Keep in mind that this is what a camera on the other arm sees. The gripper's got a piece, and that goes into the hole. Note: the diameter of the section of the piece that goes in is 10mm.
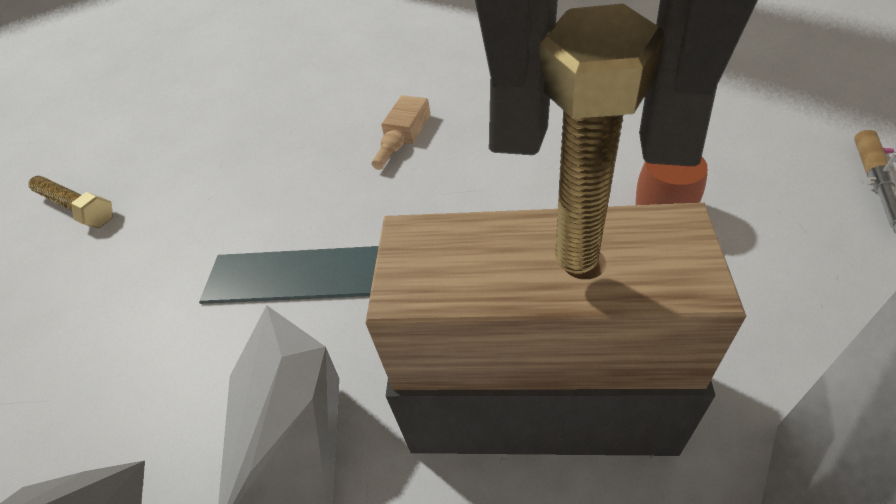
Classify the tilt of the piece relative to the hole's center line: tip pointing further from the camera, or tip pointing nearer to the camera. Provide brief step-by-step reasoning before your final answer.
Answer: If it were straight, the piece would be seen about 40° from end-on
It's seen about 35° from end-on
Its upper end leans 40 - 35 = 5° nearer to the camera, so its tip points further from the camera
Answer: Further
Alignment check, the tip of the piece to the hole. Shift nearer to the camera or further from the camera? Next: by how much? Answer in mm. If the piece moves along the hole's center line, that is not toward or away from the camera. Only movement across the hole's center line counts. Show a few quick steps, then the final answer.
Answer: Tip at [576, 256], hole at [583, 262]
Gap along the axis ≈ 8.2 mm
Pushed straight in, it lands at [574, 278]
Its miss has a component of 17.1 px nearer to the camera
Scale that way ≈ 3.21 px/mm
Offset = 17.1 / 3.21 = 5.3 mm
Answer: Further, 5.3 mm
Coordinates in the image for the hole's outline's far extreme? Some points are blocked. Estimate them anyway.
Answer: [585, 246]
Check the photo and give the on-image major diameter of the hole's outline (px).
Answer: 45 px
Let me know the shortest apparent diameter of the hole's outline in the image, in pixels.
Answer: 33 px
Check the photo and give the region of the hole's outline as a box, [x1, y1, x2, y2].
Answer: [561, 245, 606, 279]
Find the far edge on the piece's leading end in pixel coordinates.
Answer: [578, 240]
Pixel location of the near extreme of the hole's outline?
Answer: [581, 279]
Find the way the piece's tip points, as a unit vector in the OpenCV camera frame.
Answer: [0.13, 0.58, 0.80]
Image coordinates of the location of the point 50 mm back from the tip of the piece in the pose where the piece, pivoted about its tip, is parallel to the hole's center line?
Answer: [599, 55]
